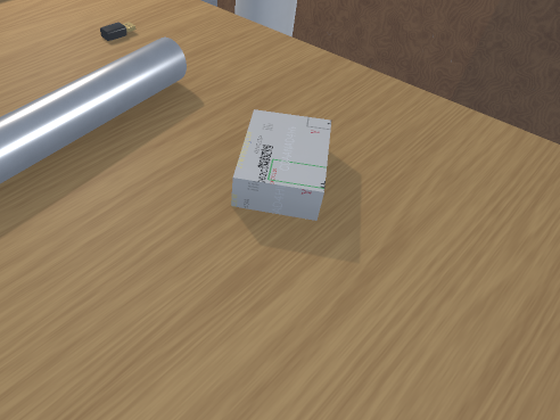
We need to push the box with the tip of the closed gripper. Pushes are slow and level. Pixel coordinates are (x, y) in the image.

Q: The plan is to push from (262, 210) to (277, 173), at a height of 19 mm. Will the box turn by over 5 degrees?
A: No

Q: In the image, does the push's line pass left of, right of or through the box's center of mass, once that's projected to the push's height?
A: Through it

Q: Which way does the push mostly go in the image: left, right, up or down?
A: up
